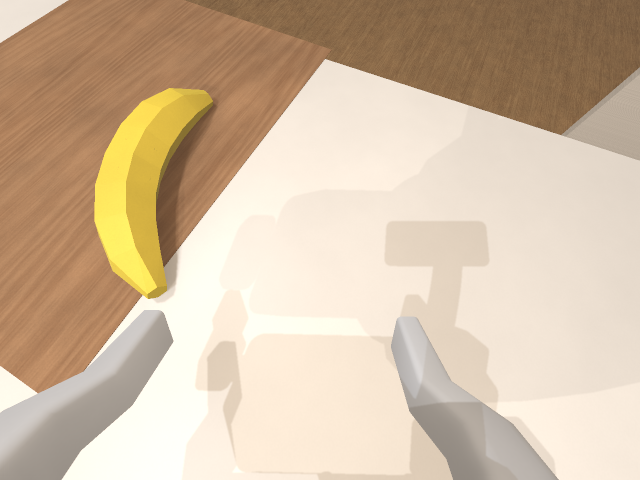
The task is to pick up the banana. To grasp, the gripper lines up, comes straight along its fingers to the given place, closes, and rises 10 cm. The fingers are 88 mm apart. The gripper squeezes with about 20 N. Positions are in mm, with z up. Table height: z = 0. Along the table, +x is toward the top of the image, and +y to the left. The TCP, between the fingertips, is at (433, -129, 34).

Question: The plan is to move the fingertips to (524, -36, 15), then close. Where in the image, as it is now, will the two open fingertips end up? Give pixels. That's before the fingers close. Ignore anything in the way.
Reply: (62, 167) and (211, 171)

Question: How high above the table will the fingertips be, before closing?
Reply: 15 mm

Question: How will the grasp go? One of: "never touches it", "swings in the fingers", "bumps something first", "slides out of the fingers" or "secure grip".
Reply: secure grip

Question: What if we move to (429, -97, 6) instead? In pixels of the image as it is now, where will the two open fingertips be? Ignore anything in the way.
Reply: (131, 339) and (312, 344)

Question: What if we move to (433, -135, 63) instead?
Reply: (134, 320) and (442, 328)
